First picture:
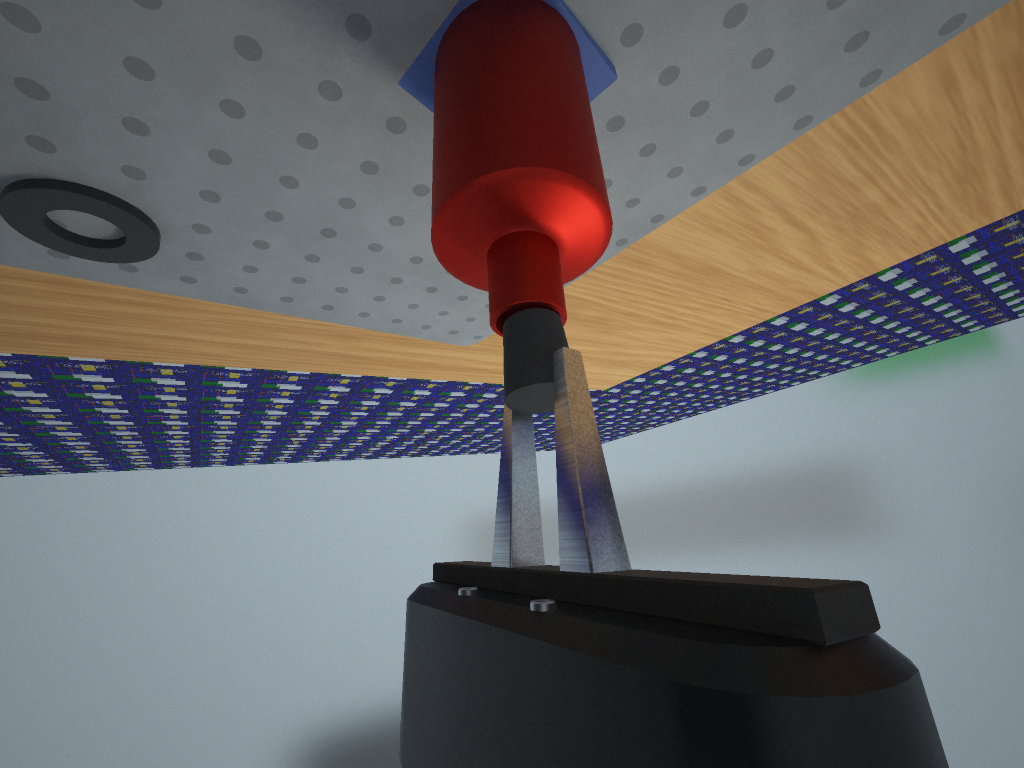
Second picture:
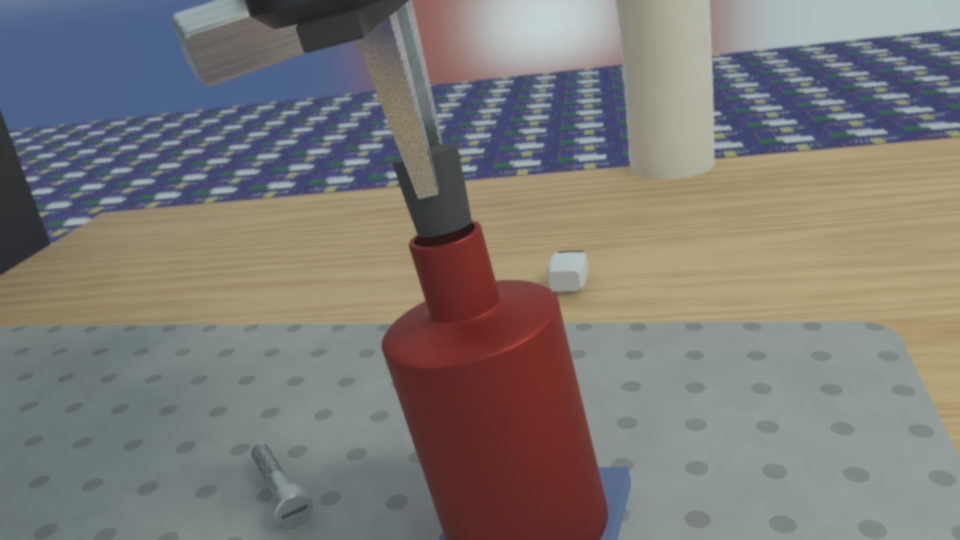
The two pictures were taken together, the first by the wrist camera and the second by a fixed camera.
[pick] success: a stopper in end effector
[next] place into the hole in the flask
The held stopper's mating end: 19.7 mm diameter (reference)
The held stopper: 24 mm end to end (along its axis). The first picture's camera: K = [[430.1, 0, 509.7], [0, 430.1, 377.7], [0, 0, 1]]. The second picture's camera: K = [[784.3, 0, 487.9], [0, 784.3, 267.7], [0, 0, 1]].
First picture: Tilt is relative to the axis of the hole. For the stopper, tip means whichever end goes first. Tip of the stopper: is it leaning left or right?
Left.

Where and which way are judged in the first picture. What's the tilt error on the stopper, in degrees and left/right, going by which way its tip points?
2° left

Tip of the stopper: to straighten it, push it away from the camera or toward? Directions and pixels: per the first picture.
Toward

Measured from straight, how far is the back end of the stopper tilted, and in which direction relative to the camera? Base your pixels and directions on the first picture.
3°, toward the camera

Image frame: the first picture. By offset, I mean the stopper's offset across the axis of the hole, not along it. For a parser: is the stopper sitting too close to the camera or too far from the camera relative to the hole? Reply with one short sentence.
It is too close to the camera.

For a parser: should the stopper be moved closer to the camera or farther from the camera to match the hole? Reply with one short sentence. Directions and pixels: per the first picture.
It should be moved farther from the camera.

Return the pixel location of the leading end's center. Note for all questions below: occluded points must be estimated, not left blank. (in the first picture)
(532, 325)

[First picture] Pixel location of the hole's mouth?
(528, 322)

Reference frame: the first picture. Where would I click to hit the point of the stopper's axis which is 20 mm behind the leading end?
(540, 385)

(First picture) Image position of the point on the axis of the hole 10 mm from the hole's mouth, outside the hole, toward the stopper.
(530, 351)

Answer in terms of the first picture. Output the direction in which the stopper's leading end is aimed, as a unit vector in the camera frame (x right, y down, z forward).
[-0.09, -0.89, 0.44]

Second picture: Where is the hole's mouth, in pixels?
(444, 233)

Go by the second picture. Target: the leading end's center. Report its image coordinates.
(444, 227)

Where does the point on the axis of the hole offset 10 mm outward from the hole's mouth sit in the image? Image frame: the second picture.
(435, 204)

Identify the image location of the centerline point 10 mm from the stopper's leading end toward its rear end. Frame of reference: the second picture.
(436, 197)

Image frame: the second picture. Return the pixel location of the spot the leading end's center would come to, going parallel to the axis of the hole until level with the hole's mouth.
(446, 232)

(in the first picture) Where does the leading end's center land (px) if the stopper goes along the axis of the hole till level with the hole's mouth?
(532, 320)

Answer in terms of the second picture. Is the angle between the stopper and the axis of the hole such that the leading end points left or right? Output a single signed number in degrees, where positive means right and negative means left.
-1
